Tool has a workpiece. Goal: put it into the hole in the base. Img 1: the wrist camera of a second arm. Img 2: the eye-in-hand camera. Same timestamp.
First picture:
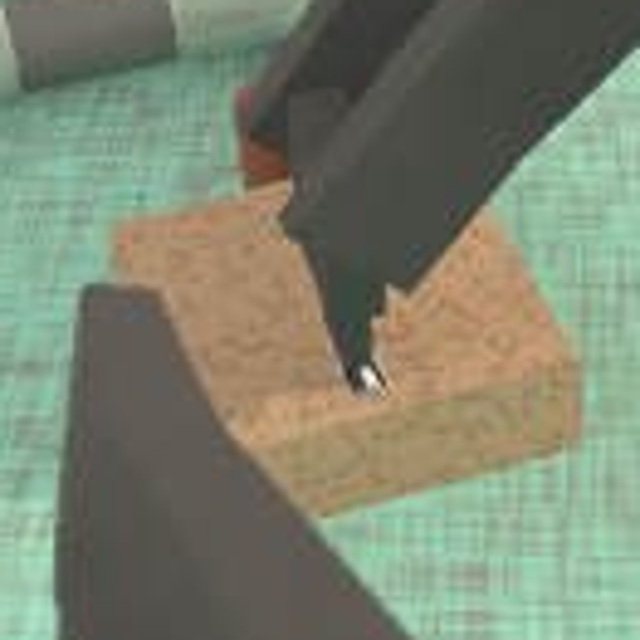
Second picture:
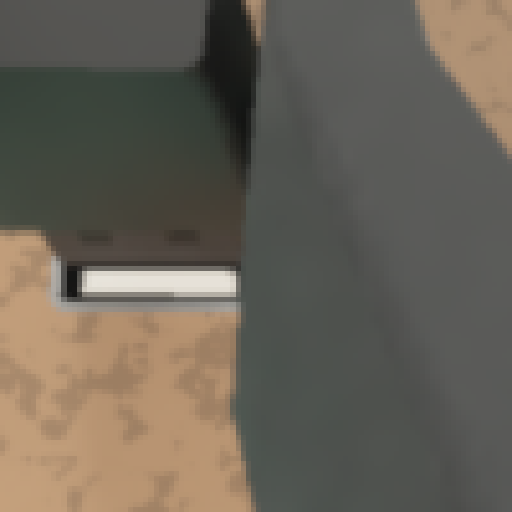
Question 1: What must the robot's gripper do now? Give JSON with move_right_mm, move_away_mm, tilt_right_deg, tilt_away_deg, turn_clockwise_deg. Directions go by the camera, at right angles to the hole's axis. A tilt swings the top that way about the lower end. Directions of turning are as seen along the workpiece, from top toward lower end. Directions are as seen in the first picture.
{"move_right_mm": 0.9, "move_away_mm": 0.2, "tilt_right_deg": -1, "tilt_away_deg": 6, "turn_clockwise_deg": -2}
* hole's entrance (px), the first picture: (357, 362)
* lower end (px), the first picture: (348, 341)
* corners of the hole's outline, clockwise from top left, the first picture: (329, 340), (361, 332), (386, 385), (354, 394)
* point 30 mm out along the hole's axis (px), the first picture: (338, 191)
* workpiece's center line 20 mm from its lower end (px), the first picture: (339, 236)
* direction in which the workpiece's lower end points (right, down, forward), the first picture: [0.08, 0.77, 0.63]
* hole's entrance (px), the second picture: (160, 265)
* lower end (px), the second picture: (157, 230)
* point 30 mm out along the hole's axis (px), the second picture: (133, 103)
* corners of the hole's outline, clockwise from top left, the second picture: (66, 227), (258, 229), (255, 302), (59, 301)
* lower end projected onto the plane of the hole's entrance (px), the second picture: (161, 250)
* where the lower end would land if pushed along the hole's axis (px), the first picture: (351, 364)
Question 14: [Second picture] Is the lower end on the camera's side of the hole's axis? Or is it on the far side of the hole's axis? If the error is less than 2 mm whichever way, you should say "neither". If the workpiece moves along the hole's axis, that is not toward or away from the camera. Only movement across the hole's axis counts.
neither
